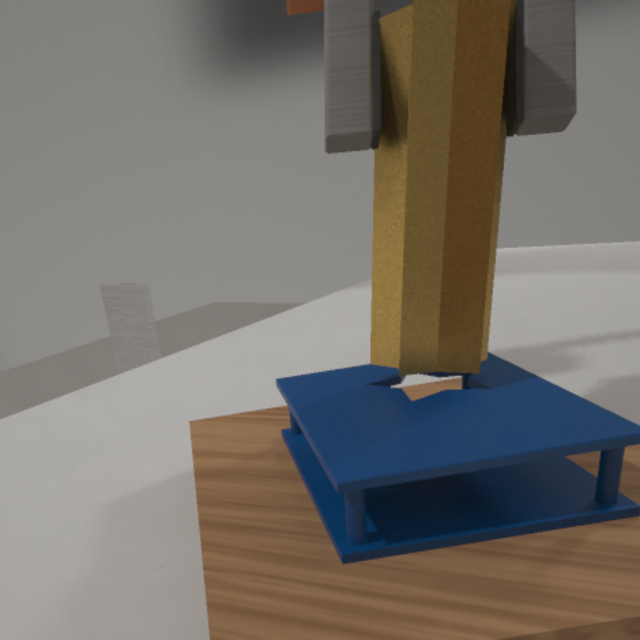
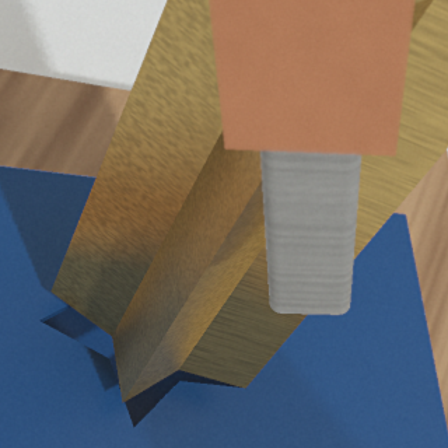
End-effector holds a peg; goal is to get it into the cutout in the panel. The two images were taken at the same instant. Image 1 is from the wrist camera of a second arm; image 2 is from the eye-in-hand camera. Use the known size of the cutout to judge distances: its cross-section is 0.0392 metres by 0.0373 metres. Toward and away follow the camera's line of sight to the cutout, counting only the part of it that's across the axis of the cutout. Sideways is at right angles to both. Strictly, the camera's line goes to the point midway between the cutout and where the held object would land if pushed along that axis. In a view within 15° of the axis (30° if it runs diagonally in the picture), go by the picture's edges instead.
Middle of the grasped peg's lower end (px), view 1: [430, 365]
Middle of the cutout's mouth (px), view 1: [430, 380]
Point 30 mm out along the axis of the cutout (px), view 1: [430, 284]
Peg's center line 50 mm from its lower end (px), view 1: [439, 194]
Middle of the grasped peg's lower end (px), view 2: [163, 315]
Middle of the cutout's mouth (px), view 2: [153, 325]
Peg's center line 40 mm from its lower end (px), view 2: [235, 194]
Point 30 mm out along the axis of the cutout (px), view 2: [218, 257]
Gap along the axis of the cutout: 4.9 mm
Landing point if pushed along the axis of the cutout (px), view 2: [153, 325]
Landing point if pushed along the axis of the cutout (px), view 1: [430, 380]

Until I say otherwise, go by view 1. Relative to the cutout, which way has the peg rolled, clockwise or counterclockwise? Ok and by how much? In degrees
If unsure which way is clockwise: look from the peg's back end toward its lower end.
Clockwise, 13 deg

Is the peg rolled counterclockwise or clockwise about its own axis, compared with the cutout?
Clockwise

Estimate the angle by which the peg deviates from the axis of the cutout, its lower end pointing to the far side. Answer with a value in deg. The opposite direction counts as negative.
-6

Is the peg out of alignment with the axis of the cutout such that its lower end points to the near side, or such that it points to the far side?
Near side

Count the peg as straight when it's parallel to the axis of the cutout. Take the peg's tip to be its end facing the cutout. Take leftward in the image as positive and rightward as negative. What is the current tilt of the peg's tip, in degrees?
3°

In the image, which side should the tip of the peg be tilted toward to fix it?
Right
